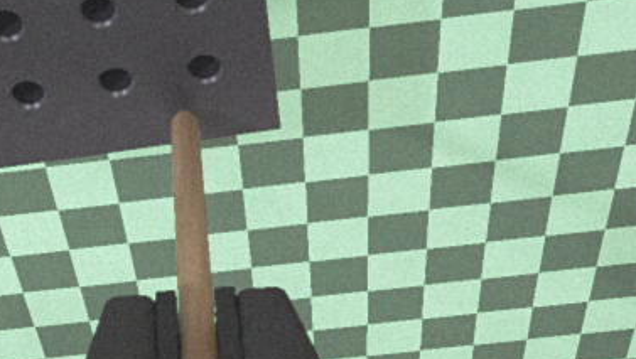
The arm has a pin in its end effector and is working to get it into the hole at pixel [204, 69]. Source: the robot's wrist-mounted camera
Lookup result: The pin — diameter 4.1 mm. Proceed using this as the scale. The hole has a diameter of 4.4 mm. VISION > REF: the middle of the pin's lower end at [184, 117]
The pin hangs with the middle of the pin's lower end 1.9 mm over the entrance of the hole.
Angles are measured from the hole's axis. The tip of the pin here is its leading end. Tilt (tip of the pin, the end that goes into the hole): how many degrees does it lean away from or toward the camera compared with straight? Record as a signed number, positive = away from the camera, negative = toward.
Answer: 13.9°

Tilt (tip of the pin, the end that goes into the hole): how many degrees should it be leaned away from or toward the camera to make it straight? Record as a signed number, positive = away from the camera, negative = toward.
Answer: -13.9°

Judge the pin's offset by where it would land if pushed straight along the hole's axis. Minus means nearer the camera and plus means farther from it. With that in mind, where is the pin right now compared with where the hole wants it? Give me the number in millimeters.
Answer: +7.1 mm

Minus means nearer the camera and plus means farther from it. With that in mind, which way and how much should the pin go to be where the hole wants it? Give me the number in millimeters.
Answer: -7.1 mm

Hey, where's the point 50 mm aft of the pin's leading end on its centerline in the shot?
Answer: [198, 341]

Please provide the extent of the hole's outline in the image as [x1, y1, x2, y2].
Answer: [188, 57, 220, 81]

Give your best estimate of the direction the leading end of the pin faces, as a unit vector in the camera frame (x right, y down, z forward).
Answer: [-0.02, -0.57, 0.82]

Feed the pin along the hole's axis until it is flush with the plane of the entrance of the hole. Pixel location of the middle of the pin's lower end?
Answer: [183, 108]
